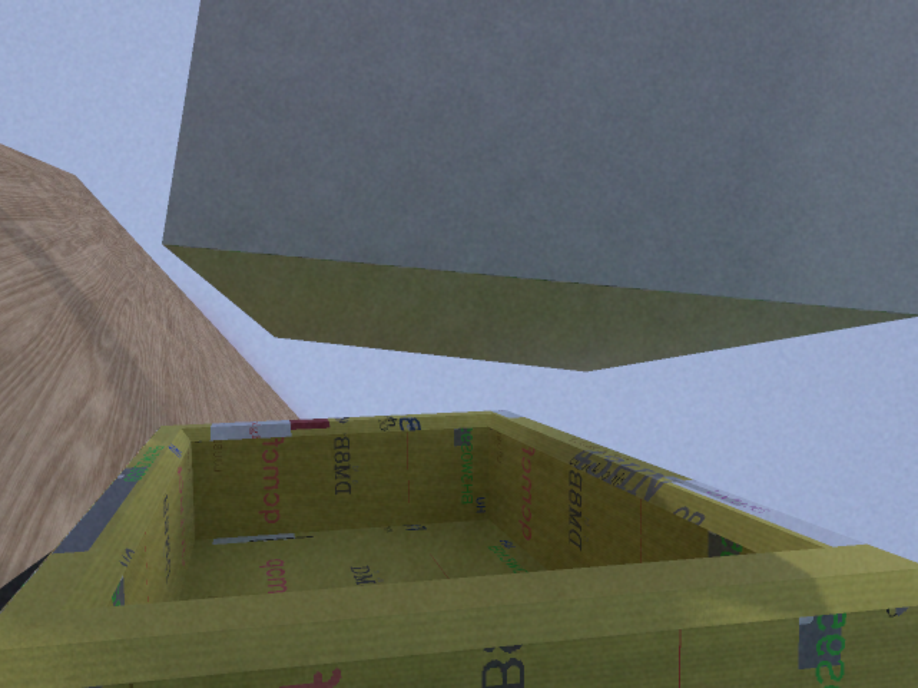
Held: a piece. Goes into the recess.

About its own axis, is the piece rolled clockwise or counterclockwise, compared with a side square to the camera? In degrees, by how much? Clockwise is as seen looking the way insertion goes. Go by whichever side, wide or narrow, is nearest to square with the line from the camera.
counterclockwise, 9 deg
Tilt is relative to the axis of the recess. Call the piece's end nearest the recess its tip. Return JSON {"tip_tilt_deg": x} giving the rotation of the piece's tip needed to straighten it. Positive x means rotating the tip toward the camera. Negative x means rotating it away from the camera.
{"tip_tilt_deg": -11}
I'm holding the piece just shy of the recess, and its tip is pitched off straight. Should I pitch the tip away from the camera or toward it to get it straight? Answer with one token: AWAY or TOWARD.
AWAY
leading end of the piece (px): (452, 331)
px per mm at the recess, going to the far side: 2.2
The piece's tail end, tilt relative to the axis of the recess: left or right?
right
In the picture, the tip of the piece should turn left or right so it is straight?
right
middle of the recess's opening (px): (379, 465)
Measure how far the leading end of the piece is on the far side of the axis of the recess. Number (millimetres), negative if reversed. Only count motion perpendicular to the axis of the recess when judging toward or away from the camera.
-5.0
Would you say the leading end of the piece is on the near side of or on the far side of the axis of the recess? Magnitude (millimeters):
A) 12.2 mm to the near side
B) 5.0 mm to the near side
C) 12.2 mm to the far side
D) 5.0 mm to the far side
B
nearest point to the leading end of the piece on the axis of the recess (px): (377, 331)
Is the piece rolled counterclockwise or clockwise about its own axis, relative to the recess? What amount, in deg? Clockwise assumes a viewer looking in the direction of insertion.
clockwise, 12 deg
